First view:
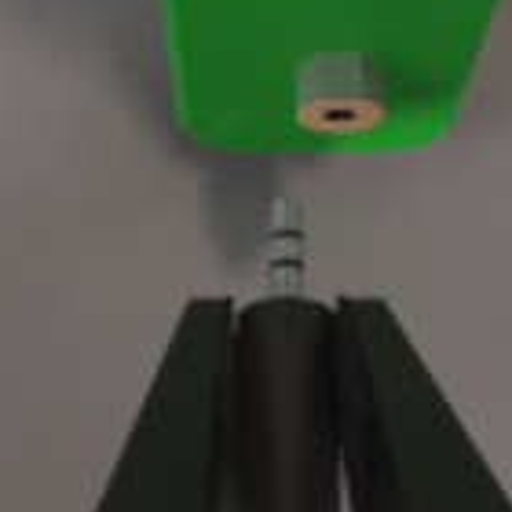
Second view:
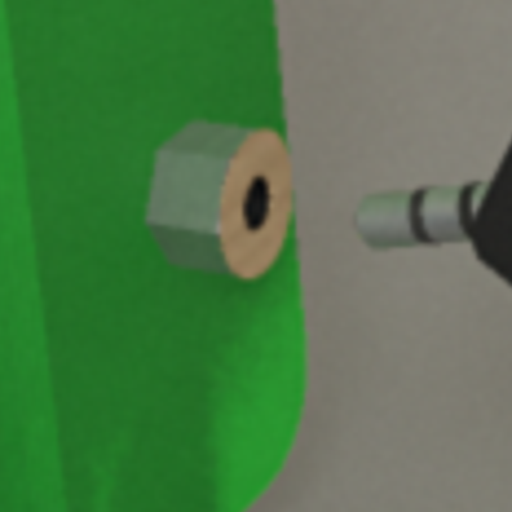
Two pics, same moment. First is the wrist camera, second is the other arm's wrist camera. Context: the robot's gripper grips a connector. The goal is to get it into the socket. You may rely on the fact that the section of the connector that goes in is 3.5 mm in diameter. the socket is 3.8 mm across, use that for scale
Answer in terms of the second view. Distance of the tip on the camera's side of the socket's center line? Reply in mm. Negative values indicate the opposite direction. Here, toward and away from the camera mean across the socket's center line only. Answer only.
6.9
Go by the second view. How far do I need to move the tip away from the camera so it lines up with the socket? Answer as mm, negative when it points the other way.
6.9
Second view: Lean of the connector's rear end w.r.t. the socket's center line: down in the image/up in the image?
up
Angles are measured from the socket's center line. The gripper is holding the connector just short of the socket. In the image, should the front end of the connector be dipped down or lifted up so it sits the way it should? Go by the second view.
up
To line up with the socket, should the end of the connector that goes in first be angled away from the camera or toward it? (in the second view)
toward
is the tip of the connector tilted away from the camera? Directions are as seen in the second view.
yes
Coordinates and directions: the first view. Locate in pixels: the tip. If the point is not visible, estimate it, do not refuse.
(286, 203)
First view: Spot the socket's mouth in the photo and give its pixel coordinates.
(339, 115)
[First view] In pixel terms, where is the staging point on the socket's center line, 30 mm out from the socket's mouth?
(345, 381)
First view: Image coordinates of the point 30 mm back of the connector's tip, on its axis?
(286, 469)
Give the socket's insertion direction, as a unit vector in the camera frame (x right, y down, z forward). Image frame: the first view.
[0.00, -0.90, 0.44]
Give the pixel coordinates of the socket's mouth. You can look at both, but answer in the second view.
(256, 203)
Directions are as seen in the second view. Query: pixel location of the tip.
(366, 222)
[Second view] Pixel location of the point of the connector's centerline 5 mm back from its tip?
(434, 215)
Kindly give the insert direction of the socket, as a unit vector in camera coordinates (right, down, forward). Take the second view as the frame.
[-0.85, -0.07, 0.52]
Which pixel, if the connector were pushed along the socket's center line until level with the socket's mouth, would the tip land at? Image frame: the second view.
(206, 197)
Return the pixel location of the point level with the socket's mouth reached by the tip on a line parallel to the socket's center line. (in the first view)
(285, 104)
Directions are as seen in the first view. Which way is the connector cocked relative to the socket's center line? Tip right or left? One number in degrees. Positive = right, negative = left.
0
